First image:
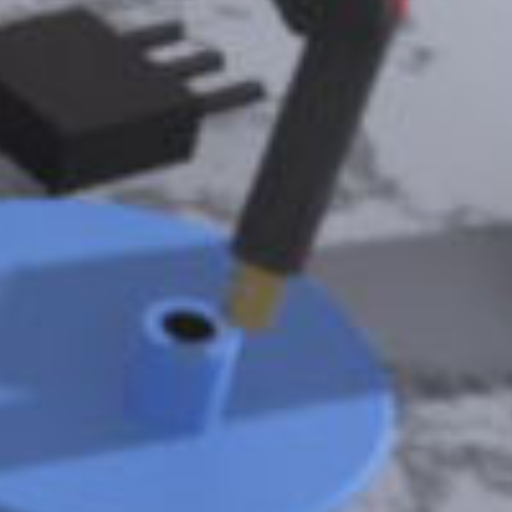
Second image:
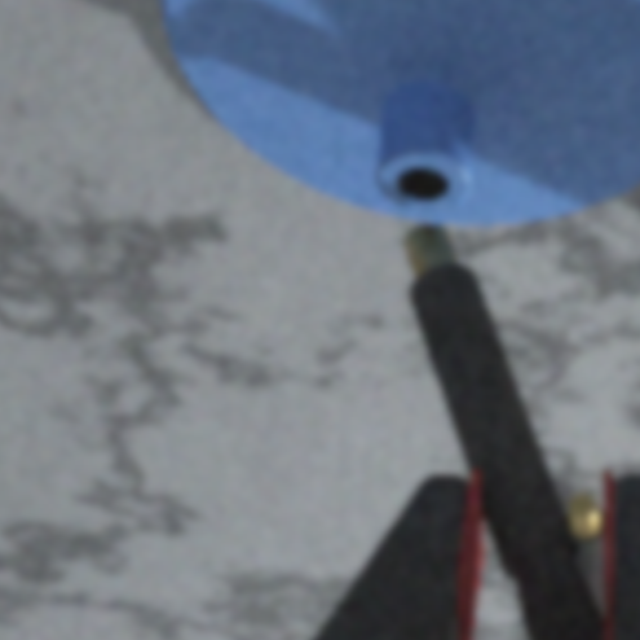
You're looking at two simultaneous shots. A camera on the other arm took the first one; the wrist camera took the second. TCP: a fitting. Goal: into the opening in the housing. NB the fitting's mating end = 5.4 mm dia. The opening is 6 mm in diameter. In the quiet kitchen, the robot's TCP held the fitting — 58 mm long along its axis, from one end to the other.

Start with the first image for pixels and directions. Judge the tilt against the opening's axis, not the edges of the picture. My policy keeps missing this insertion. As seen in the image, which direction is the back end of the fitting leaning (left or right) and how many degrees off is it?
Right, 7 degrees

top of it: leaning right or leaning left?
right

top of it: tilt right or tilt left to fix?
left

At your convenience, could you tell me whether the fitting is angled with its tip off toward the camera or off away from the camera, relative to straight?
Toward

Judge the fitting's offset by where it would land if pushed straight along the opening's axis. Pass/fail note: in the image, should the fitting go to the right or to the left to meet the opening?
To the left

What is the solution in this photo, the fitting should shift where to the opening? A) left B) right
A

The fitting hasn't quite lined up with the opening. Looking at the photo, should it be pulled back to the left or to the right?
It should be pulled back to the left.

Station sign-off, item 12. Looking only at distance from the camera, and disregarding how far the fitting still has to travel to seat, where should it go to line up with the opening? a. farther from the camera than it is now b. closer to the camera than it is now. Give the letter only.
a

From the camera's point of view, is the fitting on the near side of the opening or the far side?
The near side.
